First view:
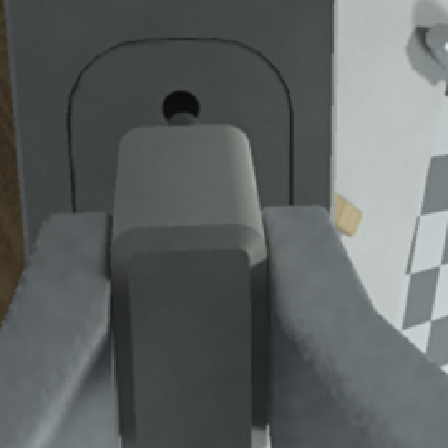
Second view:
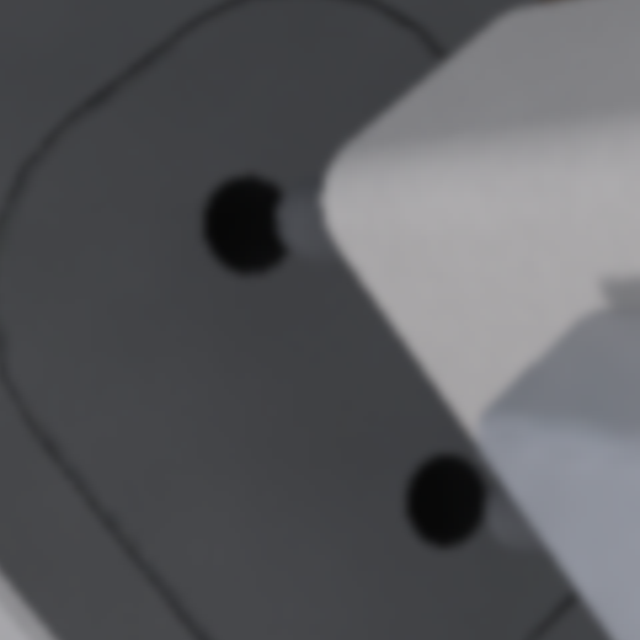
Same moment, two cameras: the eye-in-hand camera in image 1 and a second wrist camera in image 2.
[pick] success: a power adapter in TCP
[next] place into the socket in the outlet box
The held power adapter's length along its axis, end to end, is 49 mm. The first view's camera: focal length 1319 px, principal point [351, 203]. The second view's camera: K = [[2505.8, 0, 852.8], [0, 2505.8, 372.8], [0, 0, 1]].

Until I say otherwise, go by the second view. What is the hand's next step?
It's lined up and straight, so push it straight in.
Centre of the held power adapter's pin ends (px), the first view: [185, 191]
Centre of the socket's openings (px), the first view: [182, 171]
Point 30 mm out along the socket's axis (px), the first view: [186, 261]
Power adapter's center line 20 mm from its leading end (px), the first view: [187, 253]
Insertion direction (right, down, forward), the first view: [-0.13, -0.39, 0.91]
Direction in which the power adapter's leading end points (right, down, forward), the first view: [-0.13, -0.39, 0.91]
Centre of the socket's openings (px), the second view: [350, 366]
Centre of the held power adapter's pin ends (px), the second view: [418, 368]
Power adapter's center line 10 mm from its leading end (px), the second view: [523, 367]
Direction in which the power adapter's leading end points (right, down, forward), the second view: [-0.64, 0.00, 0.77]
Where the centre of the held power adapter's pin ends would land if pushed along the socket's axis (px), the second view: [347, 368]
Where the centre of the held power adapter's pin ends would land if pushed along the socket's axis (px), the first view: [184, 171]
